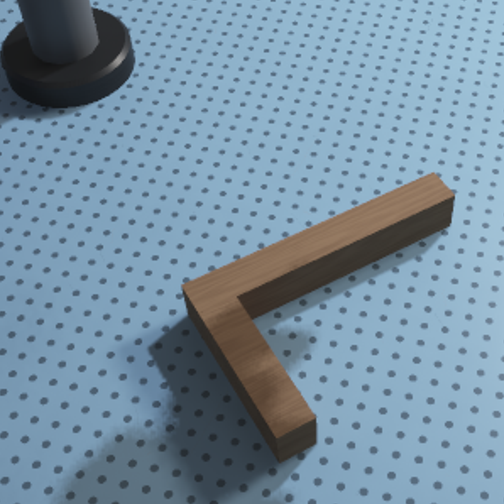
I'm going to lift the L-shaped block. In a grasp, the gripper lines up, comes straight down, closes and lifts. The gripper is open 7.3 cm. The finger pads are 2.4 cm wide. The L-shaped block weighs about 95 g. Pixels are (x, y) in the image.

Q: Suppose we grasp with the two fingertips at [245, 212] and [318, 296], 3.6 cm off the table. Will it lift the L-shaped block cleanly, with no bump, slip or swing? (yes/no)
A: no
